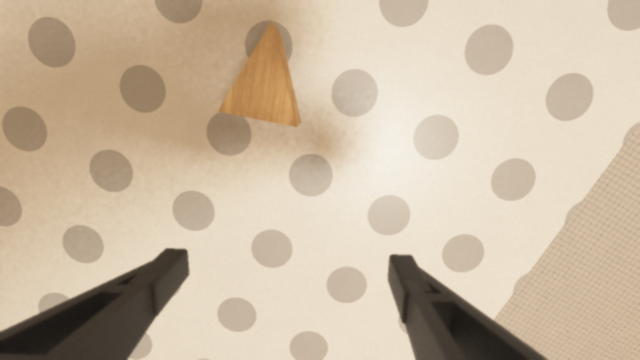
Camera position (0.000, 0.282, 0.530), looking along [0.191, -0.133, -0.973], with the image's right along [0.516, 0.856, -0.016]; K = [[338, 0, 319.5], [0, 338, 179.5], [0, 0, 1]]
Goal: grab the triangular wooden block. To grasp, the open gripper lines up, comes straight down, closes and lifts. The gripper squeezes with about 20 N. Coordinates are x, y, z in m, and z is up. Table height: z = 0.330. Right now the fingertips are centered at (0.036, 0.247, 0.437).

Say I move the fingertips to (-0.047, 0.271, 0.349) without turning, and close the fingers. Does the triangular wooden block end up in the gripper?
Yes.

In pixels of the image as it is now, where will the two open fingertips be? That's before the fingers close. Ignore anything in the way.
(199, 26) and (319, 28)

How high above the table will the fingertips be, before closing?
0.019 m

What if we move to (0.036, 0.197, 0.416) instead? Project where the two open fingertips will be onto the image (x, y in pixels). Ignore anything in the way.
(106, 296) and (262, 300)

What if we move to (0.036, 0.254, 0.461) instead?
(174, 295) and (432, 302)

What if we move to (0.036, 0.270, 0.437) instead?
(251, 226) and (455, 231)

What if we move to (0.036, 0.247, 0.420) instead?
(208, 239) and (379, 243)

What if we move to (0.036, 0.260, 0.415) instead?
(242, 217) and (409, 221)

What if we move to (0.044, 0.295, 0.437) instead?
(337, 207) and (547, 212)
